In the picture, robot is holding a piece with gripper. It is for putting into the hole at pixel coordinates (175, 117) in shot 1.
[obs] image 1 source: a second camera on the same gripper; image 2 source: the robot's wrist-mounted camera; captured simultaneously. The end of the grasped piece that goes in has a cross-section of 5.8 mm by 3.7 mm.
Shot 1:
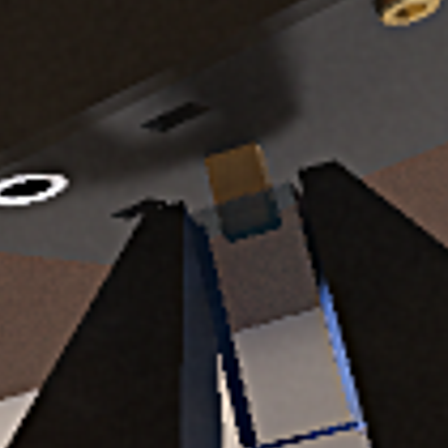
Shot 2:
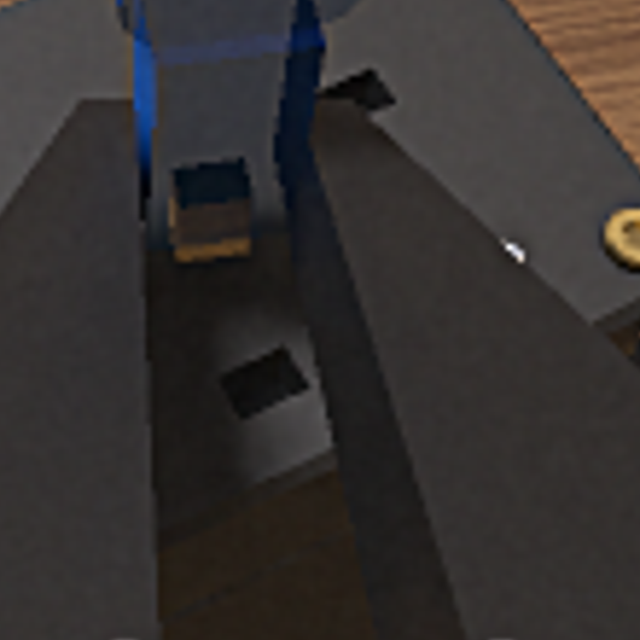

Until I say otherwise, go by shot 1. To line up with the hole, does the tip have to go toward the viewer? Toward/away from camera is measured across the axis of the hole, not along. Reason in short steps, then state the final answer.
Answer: Shot 1: tip at (233, 154), hole at (175, 117)
Shot 2: tip at (207, 238), hole at (263, 382)
Let g be the gap along the axis, d the offset away from shot 1's camera, and s the offset to the right in shot 1
s ≈ 4.9 mm
In shot 1 it looks 5.3 mm out along the axis: 0.94 g + 0.35 d - 0.01 s = 5.3
In shot 2 it looks 10.7 mm out along the axis: 0.42 g + 0.9 d - 0.13 s = 10.7
Solving: g = 1.2 mm, d = 12.0 mm
Final answer: yes

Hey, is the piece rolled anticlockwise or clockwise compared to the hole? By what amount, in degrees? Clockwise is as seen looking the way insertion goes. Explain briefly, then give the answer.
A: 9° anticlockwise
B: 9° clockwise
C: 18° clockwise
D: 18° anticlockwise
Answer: Across its tip, its midline runs from (208, 162) to (259, 146)
Matched to the hole, that would run from (212, 164) to (256, 144)
So it's rolled about 18° clockwise
Final answer: C

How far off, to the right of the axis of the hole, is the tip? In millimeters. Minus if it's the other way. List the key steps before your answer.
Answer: Tip at (233, 154), hole at (175, 117)
Gap along the axis ≈ 1.3 mm
Pushed straight in, it lands at (231, 143)
Its miss has a component of 47.6 px to the right
Scale that way ≈ 9.65 px/mm
Offset = 47.6 / 9.65 = 4.9 mm
Final answer: 4.9
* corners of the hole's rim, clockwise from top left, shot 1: (138, 125), (188, 101), (212, 109), (163, 132)
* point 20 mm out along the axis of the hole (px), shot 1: (221, 310)
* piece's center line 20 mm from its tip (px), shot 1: (278, 332)
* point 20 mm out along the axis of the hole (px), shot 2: (285, 262)
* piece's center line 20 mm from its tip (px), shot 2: (220, 103)
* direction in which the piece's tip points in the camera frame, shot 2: [0.00, 0.53, 0.85]
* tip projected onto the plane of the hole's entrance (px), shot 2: (206, 246)
